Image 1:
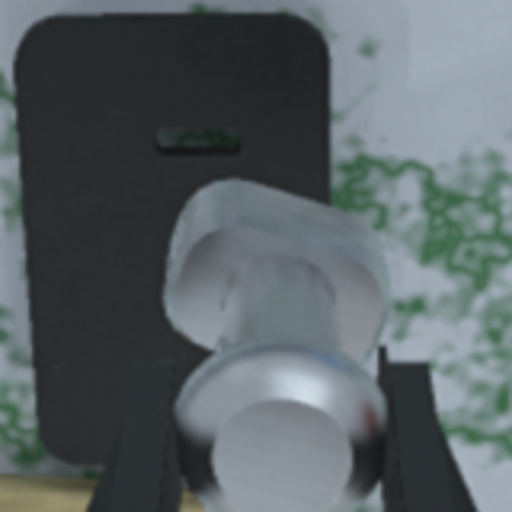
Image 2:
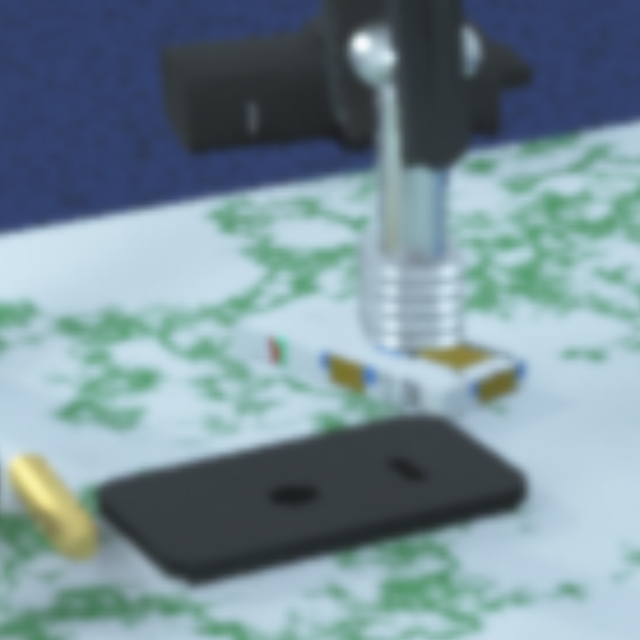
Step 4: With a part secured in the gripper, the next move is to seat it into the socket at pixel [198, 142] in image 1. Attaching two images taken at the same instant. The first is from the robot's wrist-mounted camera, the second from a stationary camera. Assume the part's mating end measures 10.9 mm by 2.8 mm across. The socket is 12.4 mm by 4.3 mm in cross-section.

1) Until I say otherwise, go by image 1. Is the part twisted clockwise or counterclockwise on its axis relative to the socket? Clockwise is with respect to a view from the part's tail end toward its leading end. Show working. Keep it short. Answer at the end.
Across its leading end, its midline runs from (249, 236) to (303, 253)
Matched to the socket, that would run from (248, 245) to (305, 244)
So it's rolled about 19° clockwise
So: Clockwise
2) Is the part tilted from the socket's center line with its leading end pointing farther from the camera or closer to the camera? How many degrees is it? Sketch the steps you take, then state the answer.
If it were straight, the part would be seen about 25° from end-on
It's seen about 22° from end-on
Its tail end leans 25 - 22 = 3° closer to the camera, so its leading end points farther from the camera
So: Farther, 3°
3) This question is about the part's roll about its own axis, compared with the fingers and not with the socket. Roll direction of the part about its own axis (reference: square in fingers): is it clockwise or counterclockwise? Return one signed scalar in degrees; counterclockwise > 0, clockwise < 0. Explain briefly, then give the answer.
Across its leading end, its midline runs from (249, 236) to (303, 253)
Square in the fingers, that would run from (248, 245) to (305, 244)
So it's rolled about 19° clockwise
So: -19
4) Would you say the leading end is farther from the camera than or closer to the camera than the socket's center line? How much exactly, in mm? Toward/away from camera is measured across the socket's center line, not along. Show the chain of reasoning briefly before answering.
Image 1: leading end at (276, 244), socket at (198, 142)
Image 2: leading end at (410, 352), socket at (407, 469)
Let g be the gap along the axis, d the offset away from image 1's camera, and s the offset to the right in image 1
s ≈ 11.5 mm
In image 1 it looks 12.6 mm out along the axis: 0.37 g + 0.93 d - 0.05 s = 12.6
In image 2 it looks 21.1 mm out along the axis: 0.93 g - 0.14 d - 0.35 s = 21.1
Solving: g = 27.5 mm, d = 3.2 mm
So: Farther, 3.2 mm
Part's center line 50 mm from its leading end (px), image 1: (281, 415)
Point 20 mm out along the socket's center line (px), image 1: (193, 197)
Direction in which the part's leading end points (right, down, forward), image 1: [0.00, -0.37, 0.93]
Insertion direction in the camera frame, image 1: [0.01, -0.42, 0.91]
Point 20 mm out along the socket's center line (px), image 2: (402, 369)
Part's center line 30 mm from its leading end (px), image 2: (412, 190)
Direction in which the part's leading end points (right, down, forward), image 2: [-0.01, 0.90, 0.44]
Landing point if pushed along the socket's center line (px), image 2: (416, 493)
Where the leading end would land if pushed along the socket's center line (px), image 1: (276, 165)
